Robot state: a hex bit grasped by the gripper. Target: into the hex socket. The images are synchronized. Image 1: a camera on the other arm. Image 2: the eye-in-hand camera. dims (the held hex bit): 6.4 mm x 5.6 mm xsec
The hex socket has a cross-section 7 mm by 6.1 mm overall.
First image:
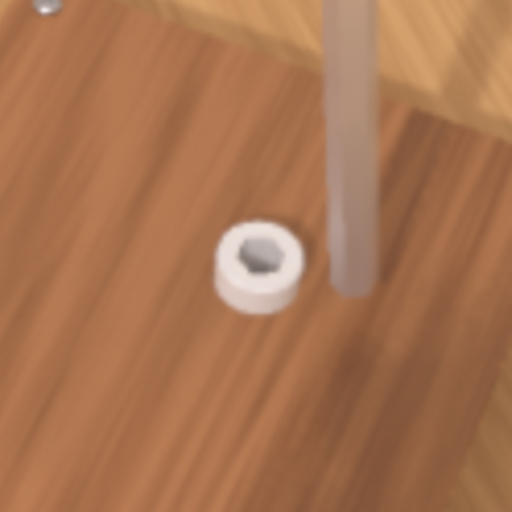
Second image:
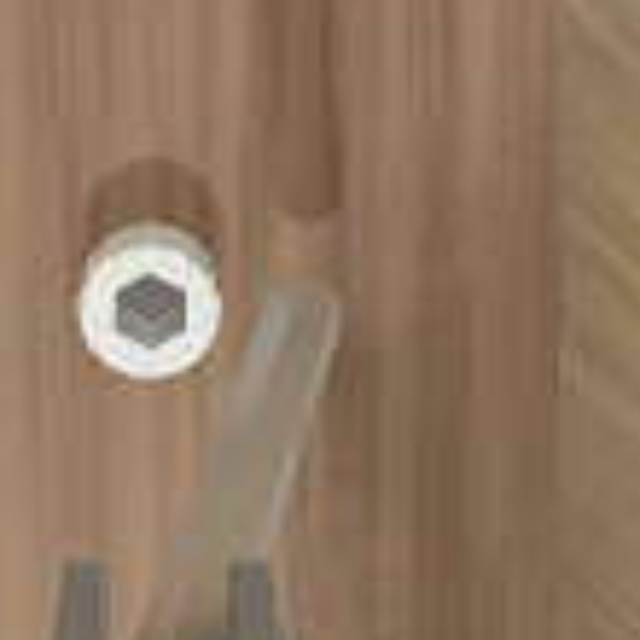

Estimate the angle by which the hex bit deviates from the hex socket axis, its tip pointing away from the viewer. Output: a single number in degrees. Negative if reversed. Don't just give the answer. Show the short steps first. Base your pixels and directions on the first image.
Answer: If it were straight, the hex bit would be seen about 35° from end-on
It's seen about 37° from end-on
Its tail end leans 37 - 35 = 2° away from the viewer, so its tip points toward the viewer
Answer: -2
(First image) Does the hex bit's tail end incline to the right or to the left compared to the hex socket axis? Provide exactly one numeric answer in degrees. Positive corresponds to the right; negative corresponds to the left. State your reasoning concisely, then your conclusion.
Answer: Tip at (354, 282)
50 mm back along its center line: (349, 24)
If it were straight, that would be at (417, 42)
The difference has a component of 69.8 px to the left
At about 8.67 px/mm, that's 69.8 / 8.67 = 8.1 mm
Its tail end leans asin(8.1 / 50) = 9° that way, so its tip points to the right
Answer: -9
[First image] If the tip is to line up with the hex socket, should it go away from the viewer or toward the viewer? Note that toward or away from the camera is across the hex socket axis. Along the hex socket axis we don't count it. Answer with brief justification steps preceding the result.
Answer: The first image: tip at (354, 282), hex socket at (261, 255)
The second image: tip at (306, 308), hex socket at (149, 311)
Let g be the gap along the axis, d the offset away from the first image's camera, and s the offset to the right in the first image
s ≈ 13.1 mm
In the first image it looks -1.2 mm out along the axis: 0.58 g + 0.82 d - 0.03 s = -1.2
In the second image it looks -0.4 mm out along the axis: 0.31 g - 0.93 d - 0.21 s = -0.4
Solving: g = 1.5 mm, d = -2.0 mm
Answer: Away
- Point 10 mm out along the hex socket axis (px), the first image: (269, 213)
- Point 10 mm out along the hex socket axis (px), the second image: (149, 350)
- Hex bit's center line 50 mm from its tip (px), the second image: (222, 544)
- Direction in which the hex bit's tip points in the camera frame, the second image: [0.16, -0.25, 0.96]
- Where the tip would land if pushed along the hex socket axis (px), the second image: (305, 303)
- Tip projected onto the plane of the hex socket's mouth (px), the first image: (352, 288)
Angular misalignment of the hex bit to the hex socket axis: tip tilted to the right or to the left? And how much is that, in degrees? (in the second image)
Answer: Right, 9°
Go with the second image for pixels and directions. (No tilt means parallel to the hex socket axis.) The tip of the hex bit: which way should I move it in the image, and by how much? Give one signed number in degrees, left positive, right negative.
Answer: 9°
